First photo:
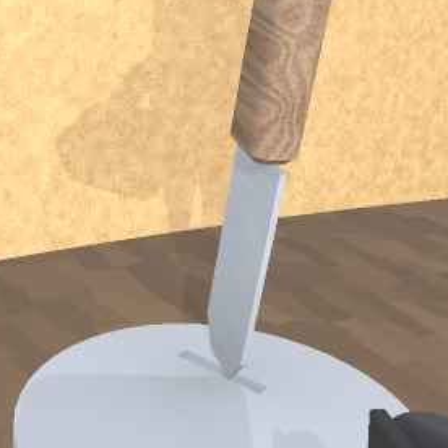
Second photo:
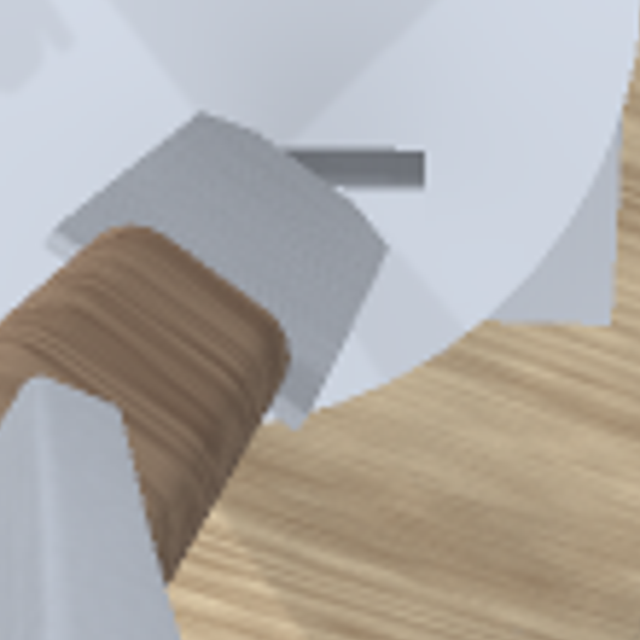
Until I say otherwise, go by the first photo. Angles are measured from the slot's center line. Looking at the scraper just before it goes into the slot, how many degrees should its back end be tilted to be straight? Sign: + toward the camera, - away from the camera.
-6°

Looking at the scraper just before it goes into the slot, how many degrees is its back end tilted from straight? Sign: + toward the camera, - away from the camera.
+6°

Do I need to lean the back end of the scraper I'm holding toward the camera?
No.

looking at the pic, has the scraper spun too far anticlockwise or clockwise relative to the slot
clockwise
